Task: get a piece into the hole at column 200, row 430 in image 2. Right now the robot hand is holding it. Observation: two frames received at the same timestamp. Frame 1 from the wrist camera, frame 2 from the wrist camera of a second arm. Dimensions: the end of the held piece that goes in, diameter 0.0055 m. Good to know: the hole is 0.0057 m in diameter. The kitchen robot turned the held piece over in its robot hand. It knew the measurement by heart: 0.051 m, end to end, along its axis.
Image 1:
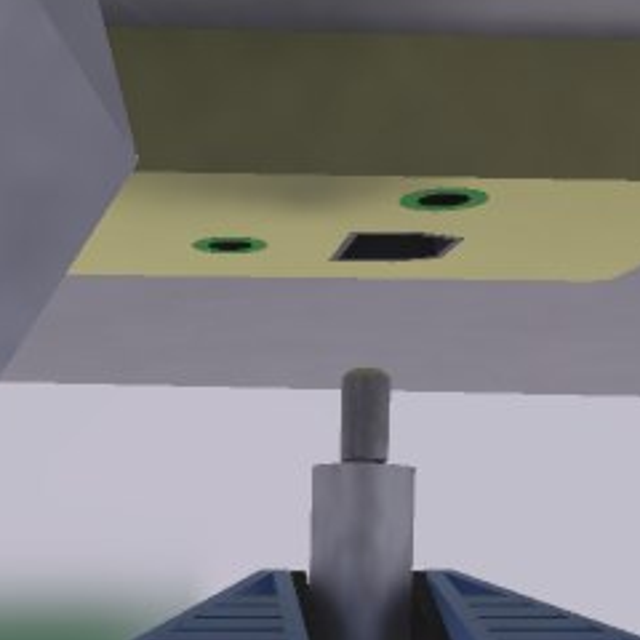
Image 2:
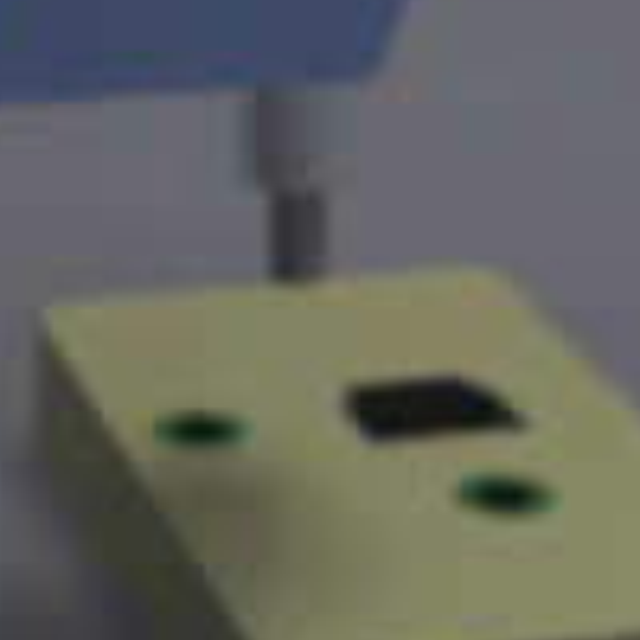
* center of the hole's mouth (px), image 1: (443, 199)
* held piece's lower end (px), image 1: (366, 370)
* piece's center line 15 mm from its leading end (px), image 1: (362, 502)
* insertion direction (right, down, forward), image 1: [0.00, -1.00, -0.05]
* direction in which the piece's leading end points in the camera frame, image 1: [0.03, -1.00, 0.00]
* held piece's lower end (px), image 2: (296, 280)
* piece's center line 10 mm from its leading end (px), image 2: (298, 180)
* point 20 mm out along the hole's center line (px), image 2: (206, 237)
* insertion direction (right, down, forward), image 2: [0.00, 0.85, 0.52]
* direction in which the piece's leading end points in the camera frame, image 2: [0.04, 0.83, 0.55]
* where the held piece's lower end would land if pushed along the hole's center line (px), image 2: (287, 452)
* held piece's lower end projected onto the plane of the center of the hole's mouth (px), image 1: (367, 214)

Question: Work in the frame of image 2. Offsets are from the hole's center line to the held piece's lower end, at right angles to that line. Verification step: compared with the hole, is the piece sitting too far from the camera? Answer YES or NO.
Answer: NO

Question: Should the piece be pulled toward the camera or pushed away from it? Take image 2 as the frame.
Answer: pushed

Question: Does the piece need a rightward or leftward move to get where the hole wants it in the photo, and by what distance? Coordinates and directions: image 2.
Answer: Leftward, 8.6 mm

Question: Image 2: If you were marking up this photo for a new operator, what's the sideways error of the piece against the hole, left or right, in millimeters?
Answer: Right, 8.6 mm

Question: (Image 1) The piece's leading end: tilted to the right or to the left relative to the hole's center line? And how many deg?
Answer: 1 degree right

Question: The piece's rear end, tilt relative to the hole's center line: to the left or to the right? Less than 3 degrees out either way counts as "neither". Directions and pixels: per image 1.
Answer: neither
